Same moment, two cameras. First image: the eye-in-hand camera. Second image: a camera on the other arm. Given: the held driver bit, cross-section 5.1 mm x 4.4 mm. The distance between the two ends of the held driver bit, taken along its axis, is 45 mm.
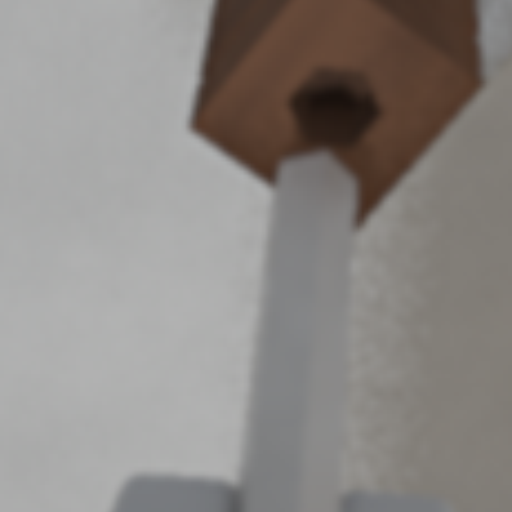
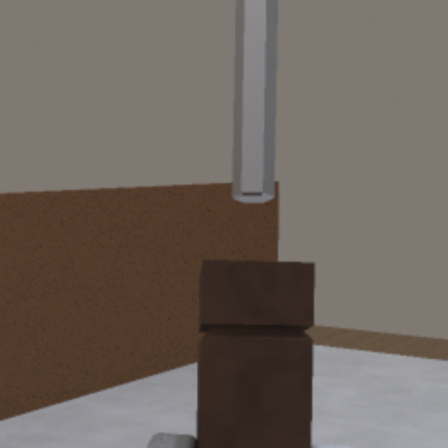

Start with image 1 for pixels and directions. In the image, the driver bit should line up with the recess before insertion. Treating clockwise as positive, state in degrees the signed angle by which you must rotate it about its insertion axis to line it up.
+21°
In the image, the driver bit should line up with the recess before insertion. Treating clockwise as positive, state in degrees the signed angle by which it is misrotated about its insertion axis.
-21°
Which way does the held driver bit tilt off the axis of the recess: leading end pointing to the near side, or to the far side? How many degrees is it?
0°
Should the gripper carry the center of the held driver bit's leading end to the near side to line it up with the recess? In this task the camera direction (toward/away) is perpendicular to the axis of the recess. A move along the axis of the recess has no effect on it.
yes
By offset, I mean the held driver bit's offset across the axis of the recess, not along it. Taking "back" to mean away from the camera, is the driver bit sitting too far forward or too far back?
too far back
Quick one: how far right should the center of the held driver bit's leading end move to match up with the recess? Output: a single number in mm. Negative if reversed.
+1
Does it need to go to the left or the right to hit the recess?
right
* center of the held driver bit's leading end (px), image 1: (313, 188)
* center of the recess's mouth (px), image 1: (334, 107)
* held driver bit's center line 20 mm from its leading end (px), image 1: (300, 351)
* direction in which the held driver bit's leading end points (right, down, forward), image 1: [0.09, -0.53, 0.84]
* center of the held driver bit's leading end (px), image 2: (253, 199)
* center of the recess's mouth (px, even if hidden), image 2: (253, 269)
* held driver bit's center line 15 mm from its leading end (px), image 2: (255, 75)
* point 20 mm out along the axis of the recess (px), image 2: (256, 101)
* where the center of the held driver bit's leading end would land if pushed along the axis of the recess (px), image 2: (251, 271)
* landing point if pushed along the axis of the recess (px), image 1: (318, 128)
